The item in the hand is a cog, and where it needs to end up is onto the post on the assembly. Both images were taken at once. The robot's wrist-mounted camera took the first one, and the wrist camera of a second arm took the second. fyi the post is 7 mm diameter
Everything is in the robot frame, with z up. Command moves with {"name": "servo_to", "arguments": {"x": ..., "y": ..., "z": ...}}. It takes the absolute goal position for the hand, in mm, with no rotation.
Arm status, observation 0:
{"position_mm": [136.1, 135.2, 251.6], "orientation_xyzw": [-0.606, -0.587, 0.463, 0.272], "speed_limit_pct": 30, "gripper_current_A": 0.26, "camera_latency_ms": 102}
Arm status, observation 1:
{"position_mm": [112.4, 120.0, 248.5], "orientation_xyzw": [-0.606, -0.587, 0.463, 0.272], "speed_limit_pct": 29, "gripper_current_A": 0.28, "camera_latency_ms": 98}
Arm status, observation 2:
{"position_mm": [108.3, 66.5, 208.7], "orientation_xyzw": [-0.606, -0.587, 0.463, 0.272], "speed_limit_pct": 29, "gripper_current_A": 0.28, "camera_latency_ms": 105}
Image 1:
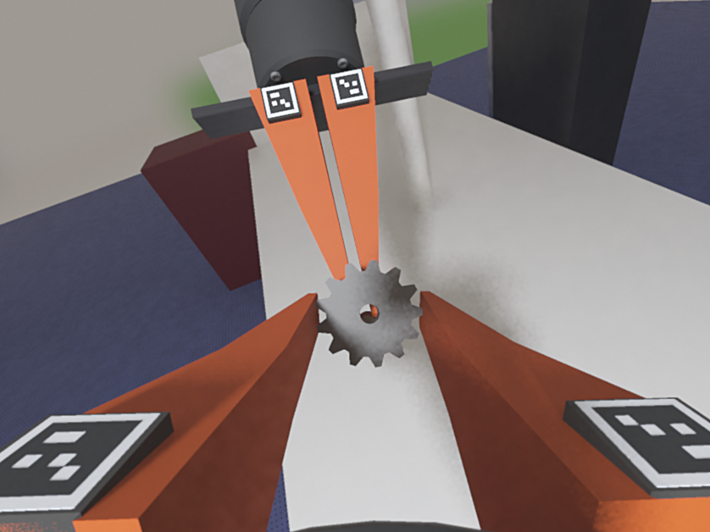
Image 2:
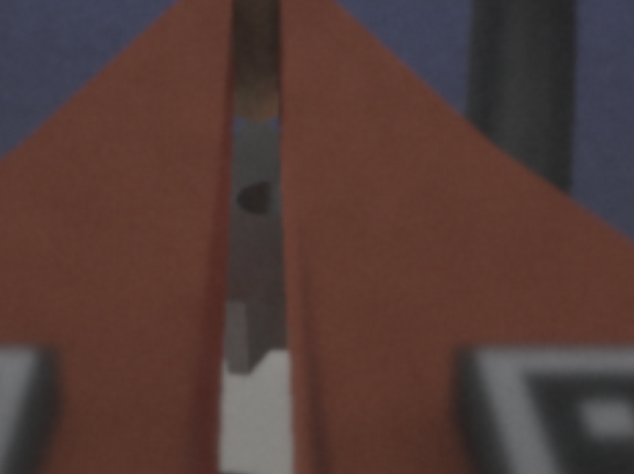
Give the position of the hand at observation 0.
[136.1, 135.2, 251.6]
